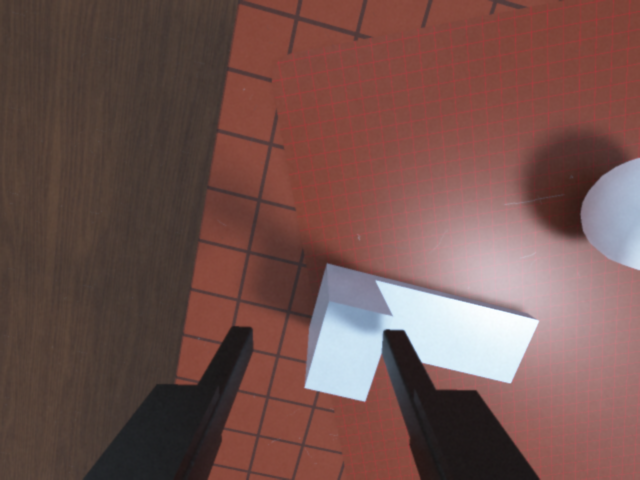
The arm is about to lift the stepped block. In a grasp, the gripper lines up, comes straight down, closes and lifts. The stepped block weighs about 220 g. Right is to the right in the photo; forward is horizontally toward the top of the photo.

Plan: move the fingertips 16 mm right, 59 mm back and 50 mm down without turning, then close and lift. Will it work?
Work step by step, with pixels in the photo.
Open fingertips: (294, 377) and (386, 378)
Their height above the table: 35 mm
Way in: clear.
Between the pads: nothing. They close 4 mm to the side of it.
Answer: No

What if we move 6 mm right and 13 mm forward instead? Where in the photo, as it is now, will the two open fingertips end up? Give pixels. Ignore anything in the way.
(264, 317) and (394, 319)

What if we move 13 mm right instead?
(278, 340) and (406, 342)

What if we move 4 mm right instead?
(261, 339) and (389, 342)
